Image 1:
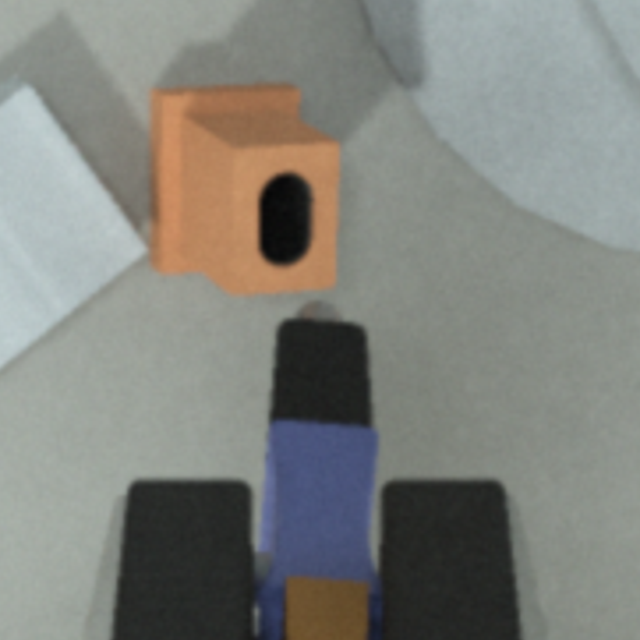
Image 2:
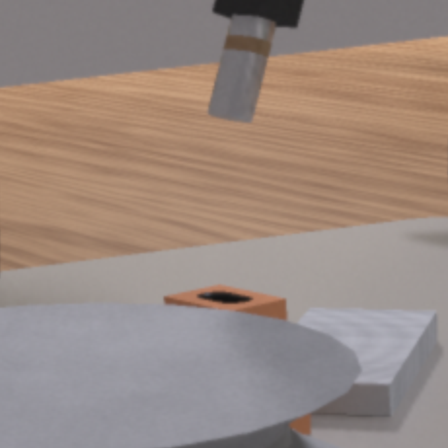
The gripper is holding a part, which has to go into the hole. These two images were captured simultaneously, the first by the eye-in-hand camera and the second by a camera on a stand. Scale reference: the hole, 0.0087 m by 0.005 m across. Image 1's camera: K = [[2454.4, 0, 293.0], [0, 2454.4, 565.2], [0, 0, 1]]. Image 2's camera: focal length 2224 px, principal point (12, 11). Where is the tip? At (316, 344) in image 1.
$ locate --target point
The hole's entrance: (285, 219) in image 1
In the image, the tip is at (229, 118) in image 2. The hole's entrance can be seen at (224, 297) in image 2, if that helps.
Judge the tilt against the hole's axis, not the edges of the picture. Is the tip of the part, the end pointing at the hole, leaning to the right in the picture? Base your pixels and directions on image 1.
Yes
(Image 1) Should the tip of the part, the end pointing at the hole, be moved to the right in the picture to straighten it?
No
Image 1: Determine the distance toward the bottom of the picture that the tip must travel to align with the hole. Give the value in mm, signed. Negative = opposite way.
-4.6
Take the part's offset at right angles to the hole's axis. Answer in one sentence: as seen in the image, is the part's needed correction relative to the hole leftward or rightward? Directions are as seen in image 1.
Its needed correction is rightward.
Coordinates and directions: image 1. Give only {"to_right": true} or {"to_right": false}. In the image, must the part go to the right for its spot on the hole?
{"to_right": true}
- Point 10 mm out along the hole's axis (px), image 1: (323, 244)
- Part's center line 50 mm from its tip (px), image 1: (316, 546)
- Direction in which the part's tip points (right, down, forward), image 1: [0.01, -0.36, 0.93]
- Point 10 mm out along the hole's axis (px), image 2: (221, 229)
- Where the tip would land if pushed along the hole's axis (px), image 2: (236, 285)
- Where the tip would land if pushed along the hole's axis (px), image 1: (222, 271)
